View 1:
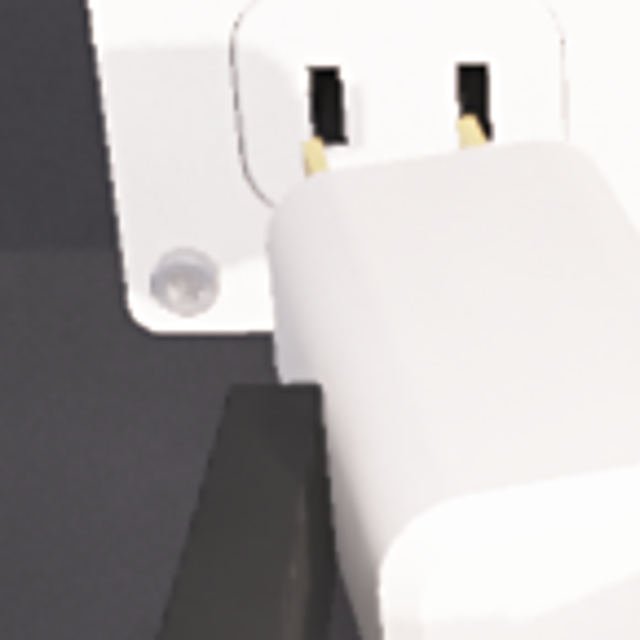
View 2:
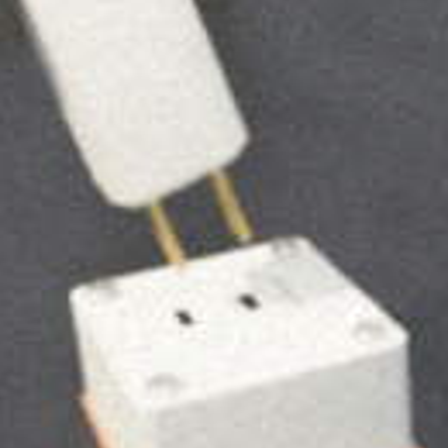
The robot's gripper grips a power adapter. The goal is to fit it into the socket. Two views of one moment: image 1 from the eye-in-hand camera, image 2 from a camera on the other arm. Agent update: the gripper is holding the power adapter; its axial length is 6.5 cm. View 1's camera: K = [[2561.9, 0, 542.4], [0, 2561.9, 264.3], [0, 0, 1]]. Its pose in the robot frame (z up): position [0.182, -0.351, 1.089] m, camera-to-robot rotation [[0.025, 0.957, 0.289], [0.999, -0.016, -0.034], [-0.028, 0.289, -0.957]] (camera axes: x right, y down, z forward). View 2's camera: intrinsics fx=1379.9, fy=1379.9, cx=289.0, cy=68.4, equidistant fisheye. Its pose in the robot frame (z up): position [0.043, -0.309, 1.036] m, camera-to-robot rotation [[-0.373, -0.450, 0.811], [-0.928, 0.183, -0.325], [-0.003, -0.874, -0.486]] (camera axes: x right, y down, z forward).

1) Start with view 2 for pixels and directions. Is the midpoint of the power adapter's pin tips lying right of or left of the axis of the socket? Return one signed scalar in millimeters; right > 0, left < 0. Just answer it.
0.3
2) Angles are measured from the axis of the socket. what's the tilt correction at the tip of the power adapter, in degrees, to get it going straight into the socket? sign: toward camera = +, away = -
+4°
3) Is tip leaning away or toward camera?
away
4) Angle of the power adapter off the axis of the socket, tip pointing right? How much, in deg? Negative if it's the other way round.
15
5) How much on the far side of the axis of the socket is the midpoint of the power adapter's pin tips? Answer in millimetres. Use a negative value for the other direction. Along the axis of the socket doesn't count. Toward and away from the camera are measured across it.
-0.9
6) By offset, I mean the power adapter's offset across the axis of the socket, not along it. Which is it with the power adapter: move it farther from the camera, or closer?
Move it farther from the camera, 0.9 mm.
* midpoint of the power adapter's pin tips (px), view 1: (388, 161)
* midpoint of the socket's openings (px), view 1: (400, 104)
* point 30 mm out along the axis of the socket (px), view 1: (372, 279)
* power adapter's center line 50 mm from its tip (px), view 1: (541, 503)
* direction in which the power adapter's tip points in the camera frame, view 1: [-0.25, -0.48, 0.84]
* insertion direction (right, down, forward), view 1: [0.02, -0.50, 0.87]
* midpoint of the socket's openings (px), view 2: (217, 310)
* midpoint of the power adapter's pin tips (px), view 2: (211, 251)
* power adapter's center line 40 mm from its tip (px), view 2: (127, 59)
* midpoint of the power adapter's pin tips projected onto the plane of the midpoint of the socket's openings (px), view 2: (218, 312)
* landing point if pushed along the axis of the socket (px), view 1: (399, 94)
